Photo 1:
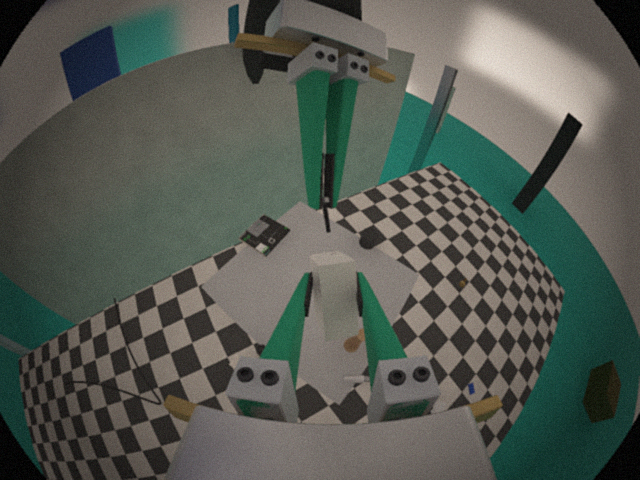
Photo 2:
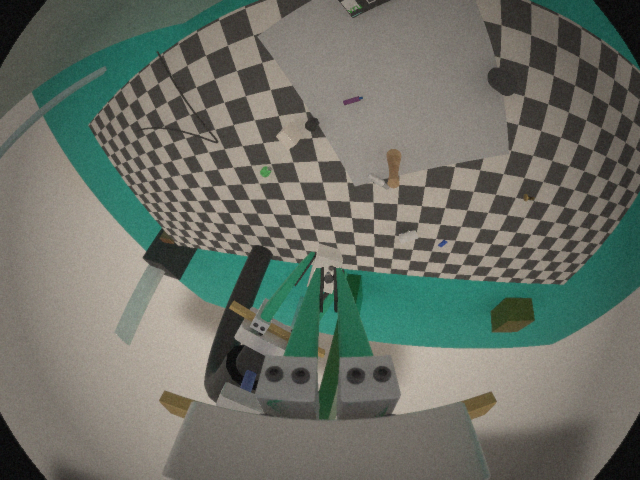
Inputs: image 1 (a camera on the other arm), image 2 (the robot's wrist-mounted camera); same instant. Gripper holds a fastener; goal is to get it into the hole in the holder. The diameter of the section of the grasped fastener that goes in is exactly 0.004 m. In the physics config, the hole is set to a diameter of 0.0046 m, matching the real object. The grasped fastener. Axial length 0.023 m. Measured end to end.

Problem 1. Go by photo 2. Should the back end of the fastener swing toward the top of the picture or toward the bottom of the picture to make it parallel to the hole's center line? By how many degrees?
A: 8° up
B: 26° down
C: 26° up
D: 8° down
D

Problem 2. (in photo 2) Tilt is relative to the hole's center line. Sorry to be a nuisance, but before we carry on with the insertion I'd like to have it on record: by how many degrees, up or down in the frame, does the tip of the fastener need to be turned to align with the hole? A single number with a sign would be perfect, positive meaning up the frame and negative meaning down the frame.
+8°

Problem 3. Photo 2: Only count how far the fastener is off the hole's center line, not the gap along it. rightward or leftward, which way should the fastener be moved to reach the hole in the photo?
rightward

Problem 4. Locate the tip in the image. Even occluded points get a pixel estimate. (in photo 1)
(328, 232)

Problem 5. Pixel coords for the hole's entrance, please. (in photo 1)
(333, 253)

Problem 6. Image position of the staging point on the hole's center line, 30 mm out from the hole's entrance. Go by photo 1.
(329, 208)

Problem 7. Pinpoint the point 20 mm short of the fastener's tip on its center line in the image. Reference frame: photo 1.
(324, 202)

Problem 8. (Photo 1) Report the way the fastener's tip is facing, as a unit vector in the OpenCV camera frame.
[0.15, 0.99, -0.01]

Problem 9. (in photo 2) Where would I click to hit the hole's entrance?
(331, 268)

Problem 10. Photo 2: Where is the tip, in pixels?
(328, 274)

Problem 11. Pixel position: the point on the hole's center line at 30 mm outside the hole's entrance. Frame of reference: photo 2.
(332, 279)

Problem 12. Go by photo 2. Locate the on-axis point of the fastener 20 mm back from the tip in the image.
(328, 278)

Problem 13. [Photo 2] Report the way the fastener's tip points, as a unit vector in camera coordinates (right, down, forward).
[0.03, 0.01, 1.00]

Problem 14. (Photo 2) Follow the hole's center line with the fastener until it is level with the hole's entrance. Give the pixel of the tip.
(328, 269)

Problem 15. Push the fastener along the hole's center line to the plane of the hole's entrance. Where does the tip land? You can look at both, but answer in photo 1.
(330, 254)

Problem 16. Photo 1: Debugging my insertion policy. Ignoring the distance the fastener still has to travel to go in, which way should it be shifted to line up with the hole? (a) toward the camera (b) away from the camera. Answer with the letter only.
b

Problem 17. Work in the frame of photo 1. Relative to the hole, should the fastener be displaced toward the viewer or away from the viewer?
Away from the viewer
